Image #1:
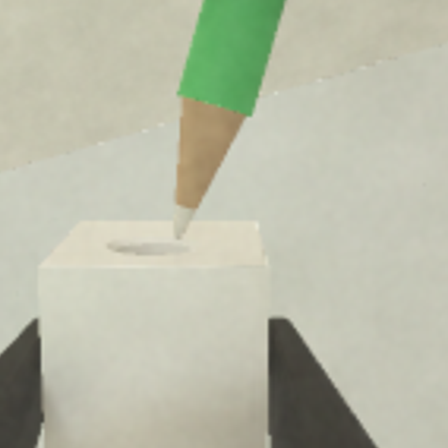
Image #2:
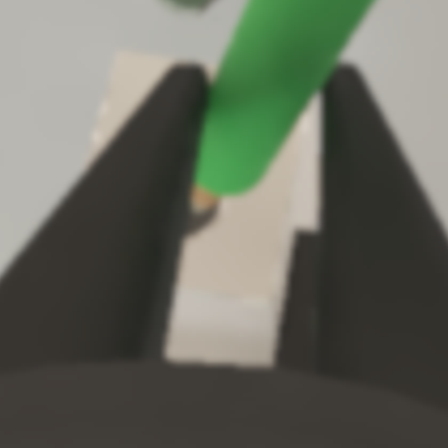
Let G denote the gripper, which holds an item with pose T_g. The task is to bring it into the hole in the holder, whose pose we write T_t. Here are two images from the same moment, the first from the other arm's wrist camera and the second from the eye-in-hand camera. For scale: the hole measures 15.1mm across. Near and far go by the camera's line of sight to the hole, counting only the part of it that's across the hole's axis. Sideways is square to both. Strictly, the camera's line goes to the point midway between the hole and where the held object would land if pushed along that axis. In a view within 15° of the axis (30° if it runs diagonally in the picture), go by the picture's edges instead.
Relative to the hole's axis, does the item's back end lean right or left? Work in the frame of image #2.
right
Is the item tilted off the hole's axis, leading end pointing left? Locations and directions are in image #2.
yes
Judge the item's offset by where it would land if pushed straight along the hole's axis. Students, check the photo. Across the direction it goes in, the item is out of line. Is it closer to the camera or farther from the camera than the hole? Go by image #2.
Closer
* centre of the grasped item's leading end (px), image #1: [176, 239]
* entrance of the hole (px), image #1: [154, 245]
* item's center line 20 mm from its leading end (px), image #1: [207, 131]
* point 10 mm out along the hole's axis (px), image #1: [153, 190]
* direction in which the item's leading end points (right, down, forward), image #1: [-0.28, 0.95, 0.12]
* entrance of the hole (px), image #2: [178, 196]
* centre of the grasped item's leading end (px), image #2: [197, 208]
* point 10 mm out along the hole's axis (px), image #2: [171, 175]
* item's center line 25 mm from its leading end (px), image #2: [227, 153]
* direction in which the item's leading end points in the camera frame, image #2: [-0.29, 0.52, 0.80]
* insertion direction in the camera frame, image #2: [-0.01, 0.53, 0.85]
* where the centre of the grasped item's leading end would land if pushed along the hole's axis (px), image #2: [198, 211]
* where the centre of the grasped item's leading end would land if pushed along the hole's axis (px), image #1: [176, 247]
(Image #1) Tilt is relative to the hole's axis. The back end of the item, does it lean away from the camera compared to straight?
Yes
